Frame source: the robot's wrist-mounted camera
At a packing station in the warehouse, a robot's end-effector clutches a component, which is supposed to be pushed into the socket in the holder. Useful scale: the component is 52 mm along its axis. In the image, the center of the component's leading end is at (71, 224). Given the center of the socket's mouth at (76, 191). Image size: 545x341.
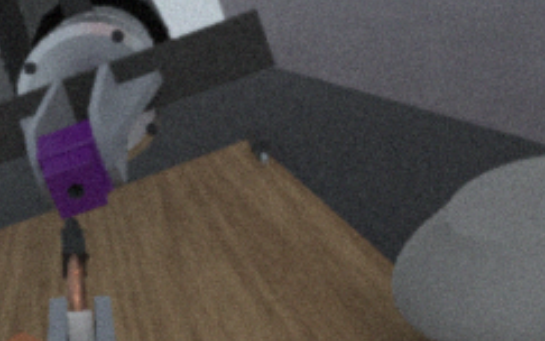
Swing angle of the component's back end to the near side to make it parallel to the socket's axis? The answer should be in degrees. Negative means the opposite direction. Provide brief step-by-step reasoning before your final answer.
Tip at (71, 224)
30 mm back along its center line: (77, 299)
If it were straight, that would be at (72, 300)
The difference has a component of 1.1 px to the near side
At about 4.73 px/mm, that's 1.1 / 4.73 = 0.2 mm
Its back end leans asin(0.2 / 30) = 0° that way
So: 0
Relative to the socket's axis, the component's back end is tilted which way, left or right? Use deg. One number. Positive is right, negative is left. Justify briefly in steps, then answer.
Tip at (71, 224)
30 mm back along its center line: (77, 299)
If it were straight, that would be at (72, 300)
The difference has a component of 5.1 px right
At about 5.67 px/mm, that's 5.1 / 5.67 = 0.9 mm
Its back end leans asin(0.9 / 30) = 2° that way, so its tip points left
So: 2
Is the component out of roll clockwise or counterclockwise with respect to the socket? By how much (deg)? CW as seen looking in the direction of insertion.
Unclear from this view: somewhere between 41 degrees clockwise and 4 degrees clockwise. A closer look or another angle would help.
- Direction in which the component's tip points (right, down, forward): [-0.07, -0.26, 0.96]
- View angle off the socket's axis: 25 degrees
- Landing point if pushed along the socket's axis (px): (70, 189)
